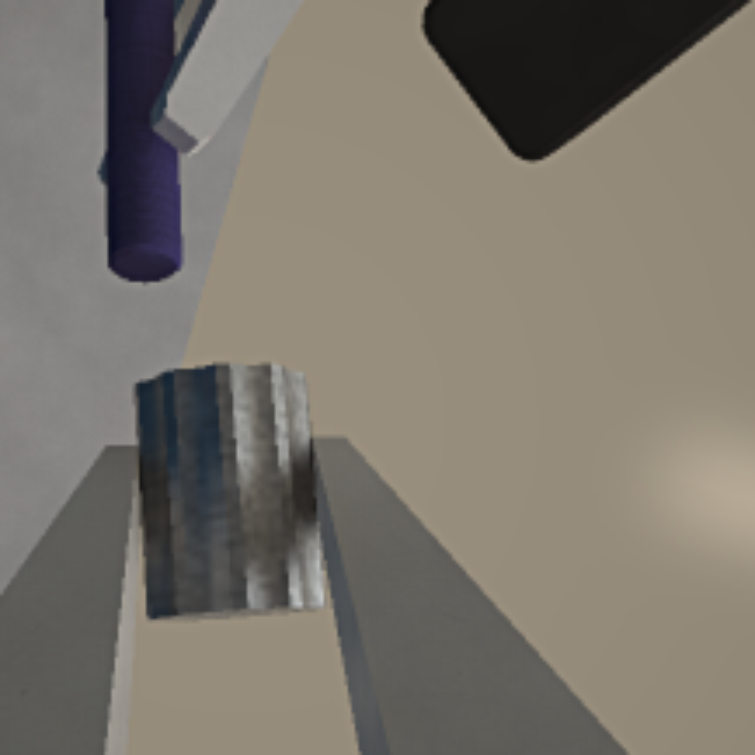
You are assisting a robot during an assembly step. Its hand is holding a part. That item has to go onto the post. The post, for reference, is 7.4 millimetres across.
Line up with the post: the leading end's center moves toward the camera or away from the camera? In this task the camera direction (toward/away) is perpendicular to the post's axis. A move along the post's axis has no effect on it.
Toward

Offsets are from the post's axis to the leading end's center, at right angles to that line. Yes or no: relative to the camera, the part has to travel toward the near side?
Yes

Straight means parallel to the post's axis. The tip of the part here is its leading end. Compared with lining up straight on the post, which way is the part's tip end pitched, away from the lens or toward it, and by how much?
Toward the lens, 9°

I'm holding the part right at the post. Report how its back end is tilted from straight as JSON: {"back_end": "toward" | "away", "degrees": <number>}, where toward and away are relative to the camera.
{"back_end": "away", "degrees": 9}

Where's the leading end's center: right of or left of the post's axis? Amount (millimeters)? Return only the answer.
Right, 7 mm

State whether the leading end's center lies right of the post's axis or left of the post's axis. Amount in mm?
Right, 7 mm

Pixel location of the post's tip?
(145, 267)

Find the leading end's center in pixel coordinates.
(219, 385)

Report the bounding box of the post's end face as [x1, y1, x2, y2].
[113, 251, 177, 282]

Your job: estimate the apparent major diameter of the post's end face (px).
64 px

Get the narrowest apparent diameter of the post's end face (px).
31 px

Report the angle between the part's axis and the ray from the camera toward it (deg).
77°

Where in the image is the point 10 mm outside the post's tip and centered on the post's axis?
(147, 360)

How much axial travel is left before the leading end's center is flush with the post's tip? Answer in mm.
11 mm

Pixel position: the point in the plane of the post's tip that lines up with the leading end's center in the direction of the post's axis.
(215, 287)

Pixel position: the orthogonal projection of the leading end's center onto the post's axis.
(147, 369)
